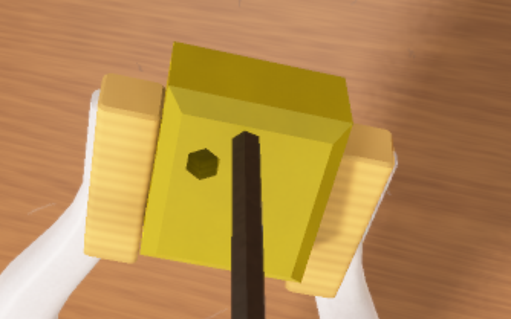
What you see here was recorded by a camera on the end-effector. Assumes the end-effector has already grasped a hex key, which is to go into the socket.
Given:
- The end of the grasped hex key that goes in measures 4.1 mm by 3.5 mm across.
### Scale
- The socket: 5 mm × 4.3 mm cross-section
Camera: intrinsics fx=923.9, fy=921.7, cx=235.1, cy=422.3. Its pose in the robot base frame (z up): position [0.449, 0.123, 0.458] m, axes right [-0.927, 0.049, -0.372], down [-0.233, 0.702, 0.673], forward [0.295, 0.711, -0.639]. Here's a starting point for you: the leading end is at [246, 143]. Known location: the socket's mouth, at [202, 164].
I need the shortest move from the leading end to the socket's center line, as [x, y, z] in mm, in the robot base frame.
[5.6, 4.9, 2.2]

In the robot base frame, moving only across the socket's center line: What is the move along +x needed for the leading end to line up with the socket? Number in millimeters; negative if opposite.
6

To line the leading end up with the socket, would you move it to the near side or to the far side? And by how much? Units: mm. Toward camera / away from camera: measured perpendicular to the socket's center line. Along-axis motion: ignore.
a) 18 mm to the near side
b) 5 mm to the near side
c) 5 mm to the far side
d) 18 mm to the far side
c

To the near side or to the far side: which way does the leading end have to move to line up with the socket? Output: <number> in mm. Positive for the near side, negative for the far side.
-5

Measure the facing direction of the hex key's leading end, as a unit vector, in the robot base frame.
[0.37, -0.08, -0.93]

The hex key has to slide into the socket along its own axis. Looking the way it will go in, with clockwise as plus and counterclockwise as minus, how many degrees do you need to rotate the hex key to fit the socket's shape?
+18°

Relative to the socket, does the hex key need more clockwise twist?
Yes.

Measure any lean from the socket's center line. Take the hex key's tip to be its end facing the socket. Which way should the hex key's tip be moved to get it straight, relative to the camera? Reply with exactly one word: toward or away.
away
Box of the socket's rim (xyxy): [186, 148, 219, 179]
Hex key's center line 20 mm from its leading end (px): [247, 241]
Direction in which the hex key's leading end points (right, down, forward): [0.00, -0.76, 0.65]
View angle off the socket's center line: 30 degrees
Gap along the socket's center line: 4 mm
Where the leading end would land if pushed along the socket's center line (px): [245, 128]
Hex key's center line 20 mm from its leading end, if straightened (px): [246, 230]
